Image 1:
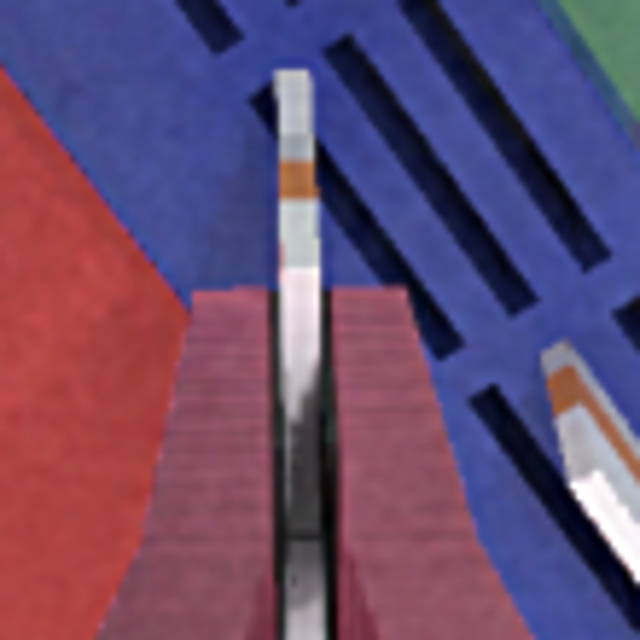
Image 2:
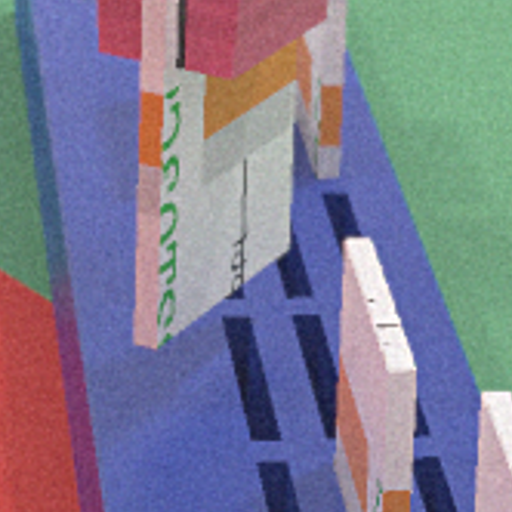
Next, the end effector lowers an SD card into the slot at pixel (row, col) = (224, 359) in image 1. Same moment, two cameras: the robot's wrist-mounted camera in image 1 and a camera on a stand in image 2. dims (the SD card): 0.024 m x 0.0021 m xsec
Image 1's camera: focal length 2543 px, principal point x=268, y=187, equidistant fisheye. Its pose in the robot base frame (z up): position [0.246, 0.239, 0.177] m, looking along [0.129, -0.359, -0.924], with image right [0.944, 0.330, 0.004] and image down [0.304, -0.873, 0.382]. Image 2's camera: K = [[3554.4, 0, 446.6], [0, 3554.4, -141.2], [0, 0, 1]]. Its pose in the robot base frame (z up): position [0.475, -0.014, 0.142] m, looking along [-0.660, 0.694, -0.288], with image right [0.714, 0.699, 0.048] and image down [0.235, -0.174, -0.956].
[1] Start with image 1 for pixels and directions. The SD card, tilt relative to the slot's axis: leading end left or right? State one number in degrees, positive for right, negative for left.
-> 0
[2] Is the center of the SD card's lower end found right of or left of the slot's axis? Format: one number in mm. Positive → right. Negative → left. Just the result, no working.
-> -4.4
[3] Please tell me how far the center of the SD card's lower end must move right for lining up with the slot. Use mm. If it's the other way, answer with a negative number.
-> 4.4
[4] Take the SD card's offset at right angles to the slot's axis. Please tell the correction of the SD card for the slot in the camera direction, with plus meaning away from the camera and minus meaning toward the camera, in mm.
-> +1.8 mm
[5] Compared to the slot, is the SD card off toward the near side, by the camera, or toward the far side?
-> Toward the near side, 1.8 mm.
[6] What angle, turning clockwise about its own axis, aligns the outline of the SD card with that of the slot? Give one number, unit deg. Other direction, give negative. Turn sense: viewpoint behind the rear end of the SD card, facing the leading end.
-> -33
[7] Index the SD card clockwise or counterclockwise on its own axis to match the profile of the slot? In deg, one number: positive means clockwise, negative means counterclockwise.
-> -33
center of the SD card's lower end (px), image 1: x=295, y=237
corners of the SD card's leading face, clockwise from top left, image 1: x=277, y=69, x=309, y=69, x=312, y=395, x=282, y=395
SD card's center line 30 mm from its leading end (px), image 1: x=302, y=448
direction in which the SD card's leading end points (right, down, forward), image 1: [0.00, -0.38, 0.92]
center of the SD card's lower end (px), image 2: x=214, y=296
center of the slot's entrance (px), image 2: x=250, y=376
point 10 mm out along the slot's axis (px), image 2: x=254, y=266
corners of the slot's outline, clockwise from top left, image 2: x=221, y=316, x=250, y=316, x=282, y=440, x=251, y=441
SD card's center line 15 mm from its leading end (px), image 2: x=219, y=130
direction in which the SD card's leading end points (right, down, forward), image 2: [-0.05, 0.96, 0.29]
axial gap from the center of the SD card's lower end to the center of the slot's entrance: 5.7 mm
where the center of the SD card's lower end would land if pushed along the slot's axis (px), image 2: x=212, y=358
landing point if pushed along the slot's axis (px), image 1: x=294, y=204
